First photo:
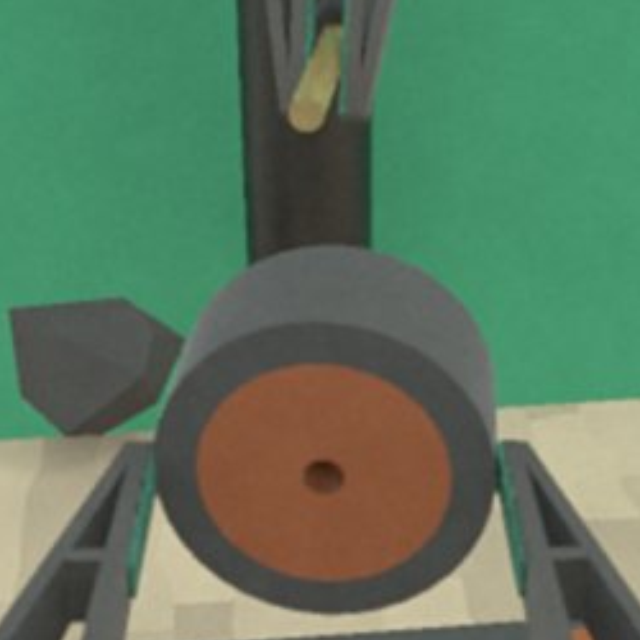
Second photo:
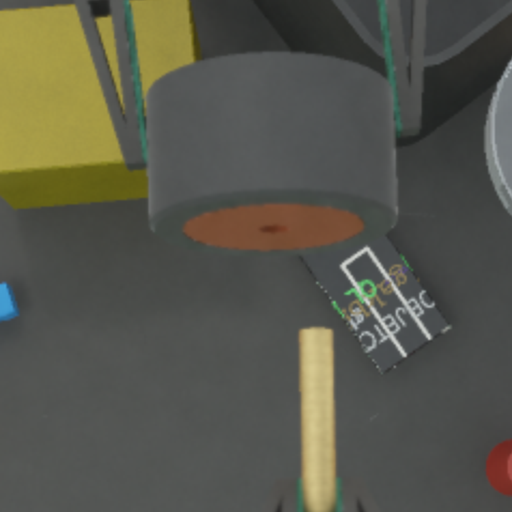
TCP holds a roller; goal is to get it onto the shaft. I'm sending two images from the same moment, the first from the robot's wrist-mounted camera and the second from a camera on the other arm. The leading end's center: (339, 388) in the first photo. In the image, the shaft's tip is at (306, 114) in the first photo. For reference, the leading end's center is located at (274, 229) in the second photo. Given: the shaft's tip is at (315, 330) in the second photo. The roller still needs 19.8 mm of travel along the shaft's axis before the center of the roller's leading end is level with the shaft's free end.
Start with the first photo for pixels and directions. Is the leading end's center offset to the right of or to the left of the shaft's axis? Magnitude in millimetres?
right, 13.4 mm
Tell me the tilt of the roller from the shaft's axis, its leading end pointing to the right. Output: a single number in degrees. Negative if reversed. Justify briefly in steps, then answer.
Leading end at (339, 388)
20 mm back along its center line: (323, 474)
If it were straight, that would be at (321, 468)
The difference has a component of 3.9 px to the right
At about 8.86 px/mm, that's 3.9 / 8.86 = 0.4 mm
Its tail end leans asin(0.4 / 20) = 1° that way, so its leading end points to the left
=> -1
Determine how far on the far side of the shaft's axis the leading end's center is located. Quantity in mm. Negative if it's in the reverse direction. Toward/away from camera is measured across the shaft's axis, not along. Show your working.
The first photo: leading end at (339, 388), shaft at (306, 114)
The second photo: leading end at (274, 229), shaft at (315, 330)
Let g be the gap along the axis, d the offset away from the first photo's camera, and s the offset to the right in the first photo
s ≈ 13.4 mm
In the first photo it looks 29.0 mm out along the axis: 0.31 g + 0.94 d - 0.11 s = 29.0
In the second photo it looks 16.0 mm out along the axis: 0.99 g - 0.13 d - 0.03 s = 16.0
Solving: g = 20.0 mm, d = 25.8 mm
=> 25.8
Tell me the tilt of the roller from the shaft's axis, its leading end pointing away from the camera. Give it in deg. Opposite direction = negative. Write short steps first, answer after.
Leading end at (339, 388)
20 mm back along its center line: (323, 474)
If it were straight, that would be at (321, 468)
The difference has a component of 5.0 px further from the camera
At about 7.66 px/mm, that's 5.0 / 7.66 = 0.7 mm
Its tail end leans asin(0.7 / 20) = 2° that way, so its leading end points nearer to the camera
=> -2
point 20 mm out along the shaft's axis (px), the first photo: (285, 165)
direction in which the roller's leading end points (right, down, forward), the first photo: [0.06, -0.54, 0.84]
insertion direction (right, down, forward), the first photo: [0.08, -0.50, 0.86]
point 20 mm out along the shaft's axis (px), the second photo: (312, 182)
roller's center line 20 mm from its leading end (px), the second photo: (270, 103)
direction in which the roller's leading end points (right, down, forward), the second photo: [0.03, 1.00, -0.05]
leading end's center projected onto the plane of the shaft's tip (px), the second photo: (277, 355)
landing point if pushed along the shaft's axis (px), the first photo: (353, 322)
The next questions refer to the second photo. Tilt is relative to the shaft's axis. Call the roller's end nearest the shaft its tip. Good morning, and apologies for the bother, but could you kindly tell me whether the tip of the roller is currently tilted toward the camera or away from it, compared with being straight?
Toward
